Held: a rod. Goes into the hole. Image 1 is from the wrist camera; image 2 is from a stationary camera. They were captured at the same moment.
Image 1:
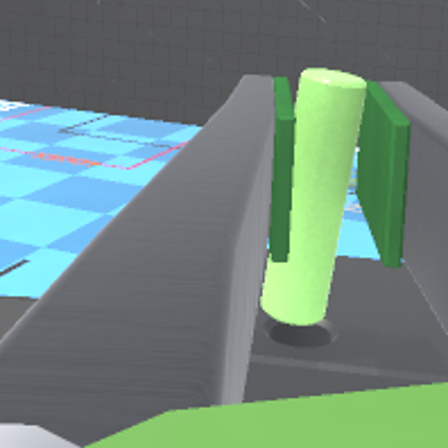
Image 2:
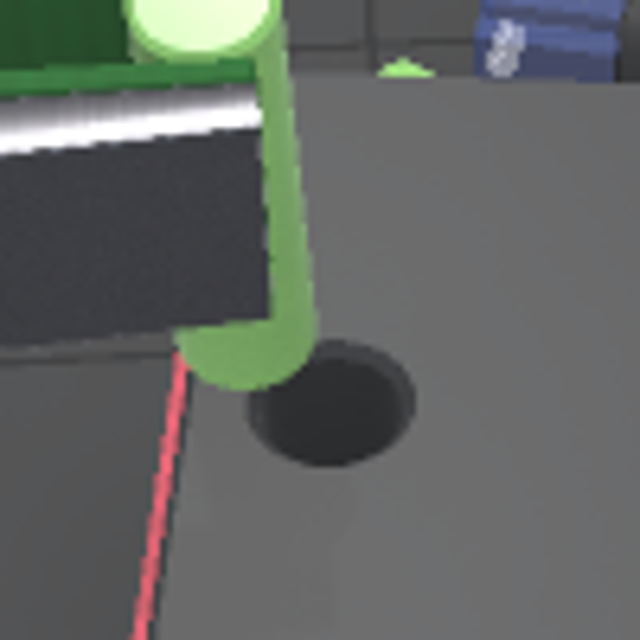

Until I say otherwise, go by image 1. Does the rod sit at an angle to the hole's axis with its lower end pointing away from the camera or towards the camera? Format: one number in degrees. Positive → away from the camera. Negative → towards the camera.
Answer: 1
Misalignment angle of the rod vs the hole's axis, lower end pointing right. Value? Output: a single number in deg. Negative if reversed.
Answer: -7
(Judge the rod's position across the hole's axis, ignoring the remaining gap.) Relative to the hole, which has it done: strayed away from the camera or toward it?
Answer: toward
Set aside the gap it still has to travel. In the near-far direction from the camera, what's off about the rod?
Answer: It's too near the camera.
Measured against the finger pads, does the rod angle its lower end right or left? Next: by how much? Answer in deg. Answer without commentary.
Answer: Left, 7°
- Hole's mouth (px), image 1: (300, 329)
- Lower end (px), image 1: (292, 311)
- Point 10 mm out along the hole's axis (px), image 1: (303, 276)
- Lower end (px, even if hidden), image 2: (247, 336)
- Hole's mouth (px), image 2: (331, 403)
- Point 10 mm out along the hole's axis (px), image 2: (326, 318)
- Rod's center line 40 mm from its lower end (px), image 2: (204, 14)
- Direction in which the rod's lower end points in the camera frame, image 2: [0.03, 0.63, 0.77]
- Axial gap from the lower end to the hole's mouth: 6.1 mm
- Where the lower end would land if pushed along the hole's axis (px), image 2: (251, 388)
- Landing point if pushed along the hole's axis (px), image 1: (290, 345)
